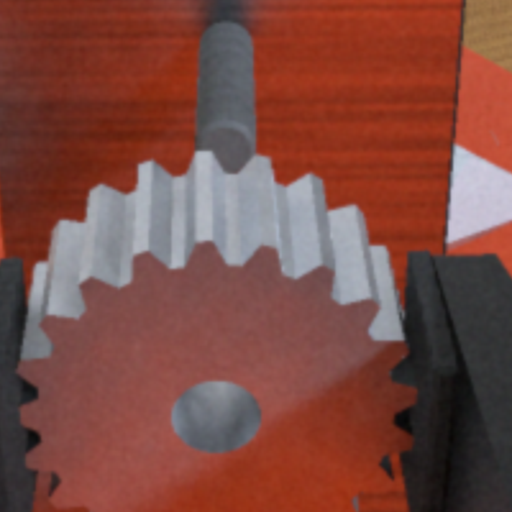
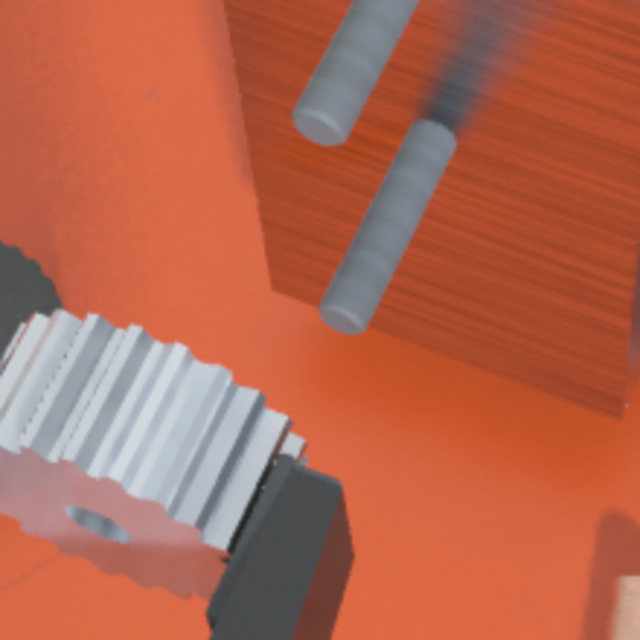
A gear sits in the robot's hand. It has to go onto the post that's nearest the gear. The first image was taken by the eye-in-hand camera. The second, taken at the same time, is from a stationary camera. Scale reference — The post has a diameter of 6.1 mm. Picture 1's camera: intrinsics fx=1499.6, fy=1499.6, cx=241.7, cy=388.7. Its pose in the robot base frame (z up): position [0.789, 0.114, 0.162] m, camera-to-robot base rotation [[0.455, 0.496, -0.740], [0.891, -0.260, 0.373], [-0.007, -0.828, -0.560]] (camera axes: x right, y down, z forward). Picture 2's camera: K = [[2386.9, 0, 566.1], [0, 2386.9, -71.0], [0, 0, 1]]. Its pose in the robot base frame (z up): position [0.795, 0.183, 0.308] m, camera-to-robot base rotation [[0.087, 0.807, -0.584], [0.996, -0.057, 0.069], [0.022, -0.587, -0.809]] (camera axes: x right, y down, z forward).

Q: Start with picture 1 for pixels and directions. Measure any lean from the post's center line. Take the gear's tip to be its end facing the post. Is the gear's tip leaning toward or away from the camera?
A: It's leaning toward the camera.
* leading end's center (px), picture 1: (214, 318)
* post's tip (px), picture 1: (225, 150)
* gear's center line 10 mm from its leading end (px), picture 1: (215, 390)
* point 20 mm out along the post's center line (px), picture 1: (225, 248)
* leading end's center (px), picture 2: (163, 396)
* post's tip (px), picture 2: (316, 130)
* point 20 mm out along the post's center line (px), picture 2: (228, 294)
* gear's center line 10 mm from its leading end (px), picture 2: (115, 490)
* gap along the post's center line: 32 mm
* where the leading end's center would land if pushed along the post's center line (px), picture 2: (309, 127)
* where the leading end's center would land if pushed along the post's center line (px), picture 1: (217, 148)
